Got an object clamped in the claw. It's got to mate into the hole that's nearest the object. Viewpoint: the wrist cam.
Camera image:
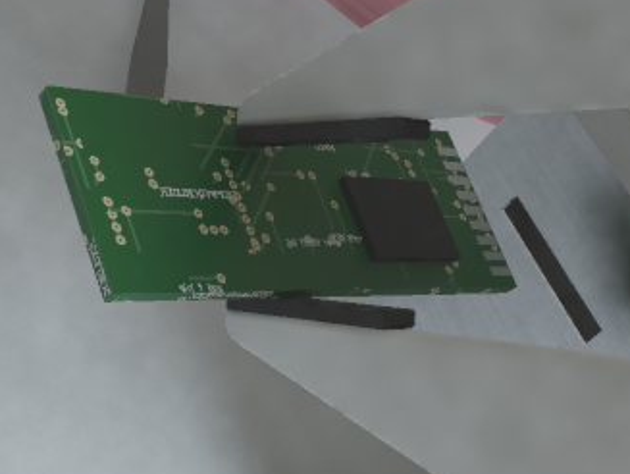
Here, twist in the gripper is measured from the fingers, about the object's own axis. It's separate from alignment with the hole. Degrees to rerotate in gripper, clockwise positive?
+32°
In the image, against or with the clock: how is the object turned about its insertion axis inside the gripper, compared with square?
against the clock
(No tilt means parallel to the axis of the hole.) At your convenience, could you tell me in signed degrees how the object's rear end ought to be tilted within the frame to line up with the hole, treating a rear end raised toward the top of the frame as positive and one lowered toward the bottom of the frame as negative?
+6°
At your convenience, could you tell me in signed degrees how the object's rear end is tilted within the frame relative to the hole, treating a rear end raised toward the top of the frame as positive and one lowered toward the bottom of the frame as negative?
-6°
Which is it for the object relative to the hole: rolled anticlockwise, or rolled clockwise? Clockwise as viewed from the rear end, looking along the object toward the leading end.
Clockwise
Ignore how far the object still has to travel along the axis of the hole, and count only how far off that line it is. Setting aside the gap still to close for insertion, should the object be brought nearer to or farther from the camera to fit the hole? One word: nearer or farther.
nearer
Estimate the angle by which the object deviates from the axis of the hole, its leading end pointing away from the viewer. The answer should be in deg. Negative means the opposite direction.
9
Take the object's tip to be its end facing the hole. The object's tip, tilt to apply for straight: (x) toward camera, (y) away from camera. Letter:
x
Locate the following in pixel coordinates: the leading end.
(477, 210)
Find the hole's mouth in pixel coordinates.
(548, 266)
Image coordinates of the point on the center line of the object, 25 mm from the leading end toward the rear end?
(333, 203)
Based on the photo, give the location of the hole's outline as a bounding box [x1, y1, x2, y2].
[502, 196, 600, 343]
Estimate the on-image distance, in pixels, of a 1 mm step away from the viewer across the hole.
6.8
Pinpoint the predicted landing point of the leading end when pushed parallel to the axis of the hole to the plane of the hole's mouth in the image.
(541, 226)
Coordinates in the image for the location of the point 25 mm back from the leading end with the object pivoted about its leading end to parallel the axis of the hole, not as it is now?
(315, 172)
